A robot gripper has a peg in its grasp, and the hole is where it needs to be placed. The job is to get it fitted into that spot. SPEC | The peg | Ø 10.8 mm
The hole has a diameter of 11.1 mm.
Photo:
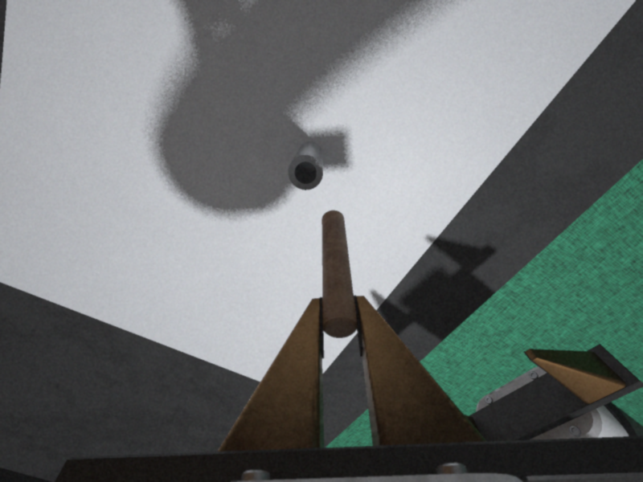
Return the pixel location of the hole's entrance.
x=305, y=173

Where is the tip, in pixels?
x=332, y=218

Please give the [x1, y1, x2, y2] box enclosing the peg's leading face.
[323, 210, 342, 226]

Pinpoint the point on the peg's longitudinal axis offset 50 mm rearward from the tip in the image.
x=338, y=302

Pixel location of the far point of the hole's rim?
x=305, y=183

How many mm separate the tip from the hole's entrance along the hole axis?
Can't tell exactly when looking along the axis: roughly 7 to 23 mm. A look from the side would help.

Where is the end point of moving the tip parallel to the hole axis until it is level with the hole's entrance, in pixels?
x=331, y=208

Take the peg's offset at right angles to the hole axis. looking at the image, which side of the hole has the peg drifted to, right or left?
right

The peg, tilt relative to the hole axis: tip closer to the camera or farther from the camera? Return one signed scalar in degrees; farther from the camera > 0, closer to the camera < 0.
-14

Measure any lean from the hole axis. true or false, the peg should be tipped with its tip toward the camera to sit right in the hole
false

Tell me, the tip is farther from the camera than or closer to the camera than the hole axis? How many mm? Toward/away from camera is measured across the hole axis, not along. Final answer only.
Farther, 18.1 mm

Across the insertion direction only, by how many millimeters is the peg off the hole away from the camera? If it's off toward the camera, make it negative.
+18.1 mm

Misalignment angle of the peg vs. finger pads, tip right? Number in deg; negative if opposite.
0
